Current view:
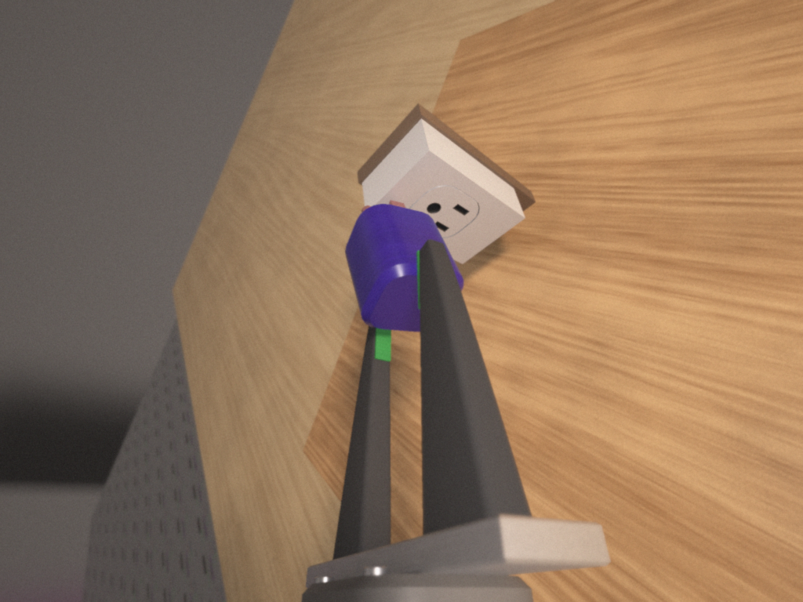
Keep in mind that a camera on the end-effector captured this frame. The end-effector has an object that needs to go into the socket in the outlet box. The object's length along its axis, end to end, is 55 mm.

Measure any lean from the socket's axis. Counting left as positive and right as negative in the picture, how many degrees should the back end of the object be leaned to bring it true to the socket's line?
9°
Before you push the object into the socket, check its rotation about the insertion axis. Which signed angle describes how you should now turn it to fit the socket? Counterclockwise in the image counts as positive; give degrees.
-15°
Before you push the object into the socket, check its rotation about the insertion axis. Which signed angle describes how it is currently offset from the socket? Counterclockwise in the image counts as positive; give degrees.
+15°
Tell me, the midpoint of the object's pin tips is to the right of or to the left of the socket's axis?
Left
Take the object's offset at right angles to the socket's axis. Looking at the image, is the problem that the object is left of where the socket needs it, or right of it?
It's left of it.
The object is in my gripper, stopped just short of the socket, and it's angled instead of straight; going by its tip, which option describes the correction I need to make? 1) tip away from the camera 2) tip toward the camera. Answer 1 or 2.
2
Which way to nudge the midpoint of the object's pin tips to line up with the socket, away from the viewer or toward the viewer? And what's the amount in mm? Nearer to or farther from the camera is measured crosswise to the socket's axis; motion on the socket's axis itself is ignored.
Away, 11.2 mm
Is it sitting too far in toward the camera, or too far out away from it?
Too far in toward the camera
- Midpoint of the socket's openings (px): (443, 213)
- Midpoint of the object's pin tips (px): (379, 212)
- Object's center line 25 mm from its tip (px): (393, 249)
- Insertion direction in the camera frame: [-0.13, -0.83, 0.54]
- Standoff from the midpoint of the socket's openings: 2.8 mm
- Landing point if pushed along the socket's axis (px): (379, 207)
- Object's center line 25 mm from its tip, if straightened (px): (385, 257)
